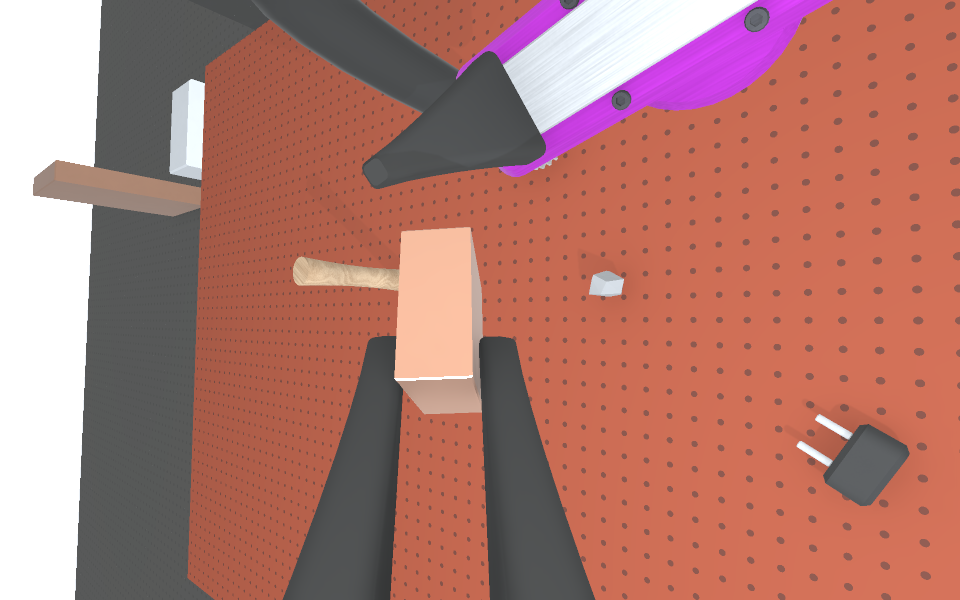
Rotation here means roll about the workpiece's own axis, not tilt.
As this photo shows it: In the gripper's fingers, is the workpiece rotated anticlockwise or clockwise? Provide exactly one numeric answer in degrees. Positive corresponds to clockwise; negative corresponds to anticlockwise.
-8
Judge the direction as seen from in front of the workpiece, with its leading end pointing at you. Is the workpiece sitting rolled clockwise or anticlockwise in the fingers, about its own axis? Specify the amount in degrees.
8 deg clockwise
